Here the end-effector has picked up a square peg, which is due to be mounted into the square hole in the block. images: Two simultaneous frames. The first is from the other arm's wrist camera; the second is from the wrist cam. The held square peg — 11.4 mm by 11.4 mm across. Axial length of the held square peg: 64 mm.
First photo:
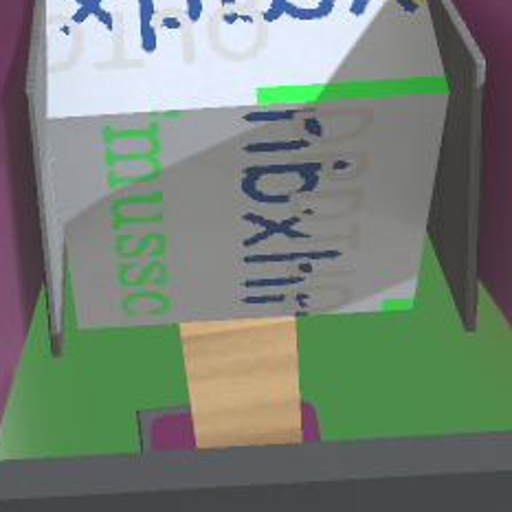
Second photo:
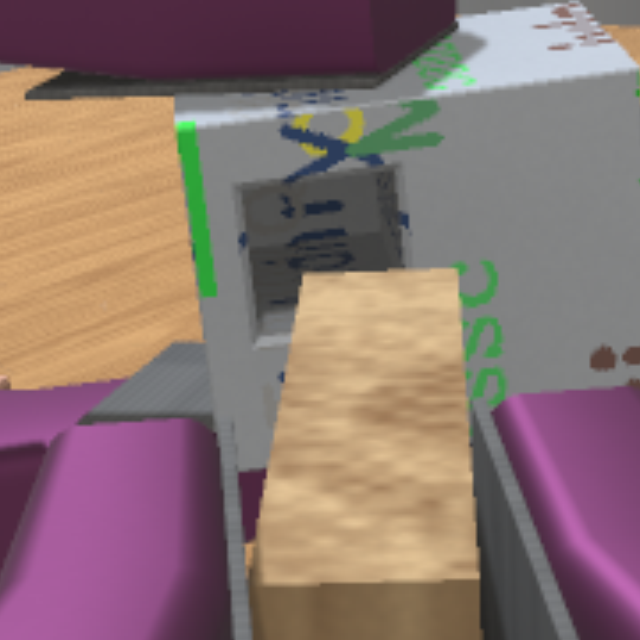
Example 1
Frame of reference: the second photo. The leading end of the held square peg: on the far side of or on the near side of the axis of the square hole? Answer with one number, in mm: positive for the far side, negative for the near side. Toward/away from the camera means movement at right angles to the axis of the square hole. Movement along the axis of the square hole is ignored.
3.3
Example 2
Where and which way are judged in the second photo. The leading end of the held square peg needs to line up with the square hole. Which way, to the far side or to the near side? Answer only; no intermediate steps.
near side
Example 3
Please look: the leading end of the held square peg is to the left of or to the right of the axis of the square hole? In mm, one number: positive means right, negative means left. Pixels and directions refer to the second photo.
2.4
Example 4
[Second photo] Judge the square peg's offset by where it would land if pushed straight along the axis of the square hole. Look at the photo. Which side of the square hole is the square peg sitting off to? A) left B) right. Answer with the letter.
B
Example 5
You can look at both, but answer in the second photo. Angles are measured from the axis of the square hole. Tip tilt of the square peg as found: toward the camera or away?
As found, the tip is tilted 4° away from the camera.
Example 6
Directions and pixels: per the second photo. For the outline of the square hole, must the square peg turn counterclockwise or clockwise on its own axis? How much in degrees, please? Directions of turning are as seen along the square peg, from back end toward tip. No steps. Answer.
4° counterclockwise
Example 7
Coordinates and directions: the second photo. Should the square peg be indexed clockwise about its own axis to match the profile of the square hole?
no
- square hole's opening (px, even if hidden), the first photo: (264, 217)
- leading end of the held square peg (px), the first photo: (229, 282)
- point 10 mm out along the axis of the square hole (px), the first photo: (262, 276)
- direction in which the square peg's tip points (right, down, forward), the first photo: [-0.12, -0.74, -0.66]
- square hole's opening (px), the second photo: (326, 256)
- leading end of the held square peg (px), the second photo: (383, 345)
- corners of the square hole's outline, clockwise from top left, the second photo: (240, 191), (395, 171), (410, 320), (259, 339)
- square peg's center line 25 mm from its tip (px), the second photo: (378, 449)
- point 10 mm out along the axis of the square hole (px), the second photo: (335, 292)
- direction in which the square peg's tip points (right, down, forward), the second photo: [0.08, -0.34, 0.94]
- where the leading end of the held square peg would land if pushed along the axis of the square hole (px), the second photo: (366, 287)
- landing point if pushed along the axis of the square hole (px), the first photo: (229, 193)
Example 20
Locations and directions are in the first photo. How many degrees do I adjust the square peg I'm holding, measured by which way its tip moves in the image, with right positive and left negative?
4°
